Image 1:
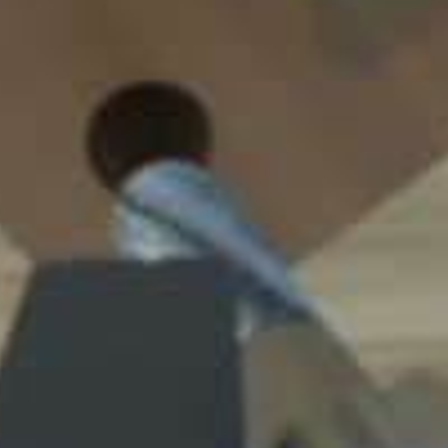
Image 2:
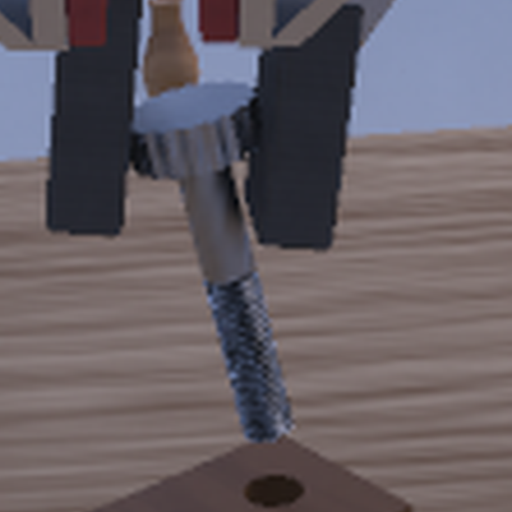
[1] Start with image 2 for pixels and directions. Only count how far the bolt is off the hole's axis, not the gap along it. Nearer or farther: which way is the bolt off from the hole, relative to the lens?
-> Farther
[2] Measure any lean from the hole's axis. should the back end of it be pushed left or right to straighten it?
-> right
